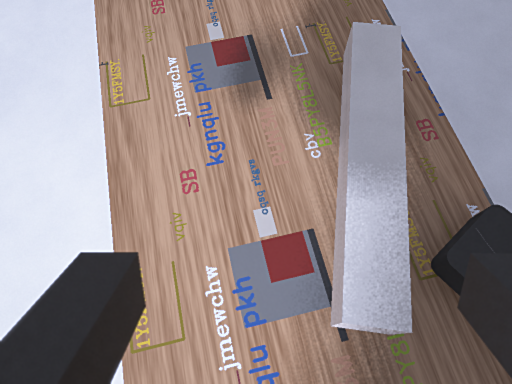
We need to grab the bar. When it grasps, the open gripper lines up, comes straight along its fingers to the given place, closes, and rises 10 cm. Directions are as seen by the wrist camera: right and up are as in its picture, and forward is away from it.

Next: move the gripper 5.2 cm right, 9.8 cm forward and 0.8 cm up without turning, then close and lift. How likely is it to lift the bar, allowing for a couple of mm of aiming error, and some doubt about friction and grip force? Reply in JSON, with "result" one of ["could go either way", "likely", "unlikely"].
{"result": "likely"}
